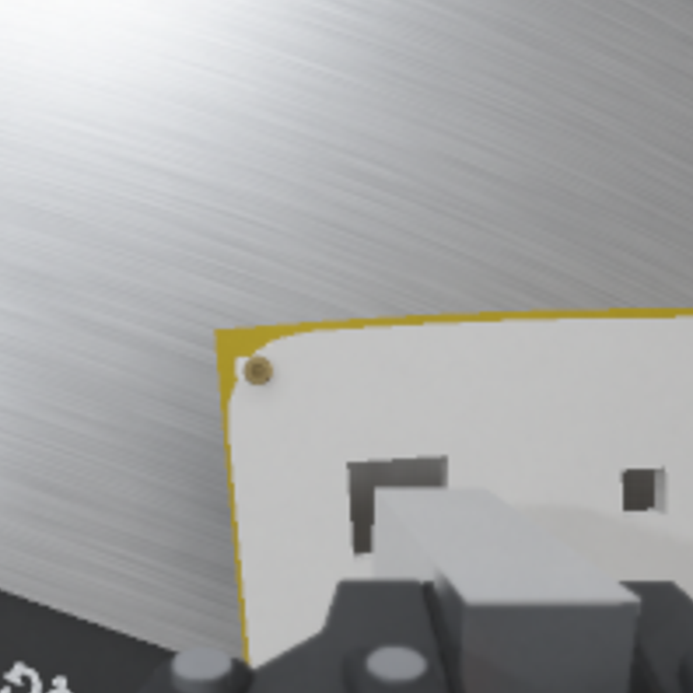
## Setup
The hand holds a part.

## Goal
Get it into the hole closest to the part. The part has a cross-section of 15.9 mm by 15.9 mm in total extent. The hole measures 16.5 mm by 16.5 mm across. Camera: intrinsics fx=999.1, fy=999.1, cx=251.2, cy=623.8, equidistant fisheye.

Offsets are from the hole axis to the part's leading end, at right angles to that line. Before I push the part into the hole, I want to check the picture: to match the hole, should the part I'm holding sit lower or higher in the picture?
higher
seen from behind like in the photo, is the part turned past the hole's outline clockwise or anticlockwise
clockwise
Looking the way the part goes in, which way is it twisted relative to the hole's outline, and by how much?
Clockwise, 5°
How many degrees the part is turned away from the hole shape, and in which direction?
5° clockwise
